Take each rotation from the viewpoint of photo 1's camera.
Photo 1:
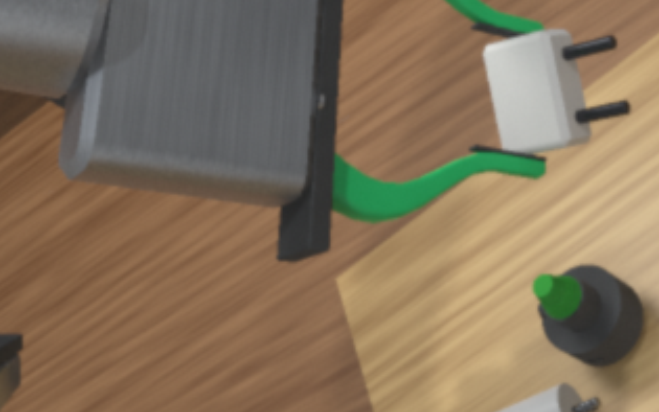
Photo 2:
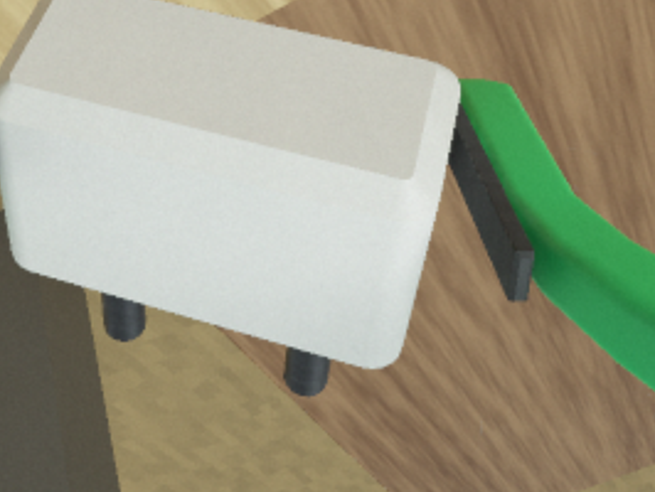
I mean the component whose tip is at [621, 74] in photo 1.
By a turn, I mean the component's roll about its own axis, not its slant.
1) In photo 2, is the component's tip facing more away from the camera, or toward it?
away

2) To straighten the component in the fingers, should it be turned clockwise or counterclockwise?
clockwise

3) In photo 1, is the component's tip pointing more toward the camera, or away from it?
toward

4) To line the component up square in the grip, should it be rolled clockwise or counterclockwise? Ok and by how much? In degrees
19.1° clockwise
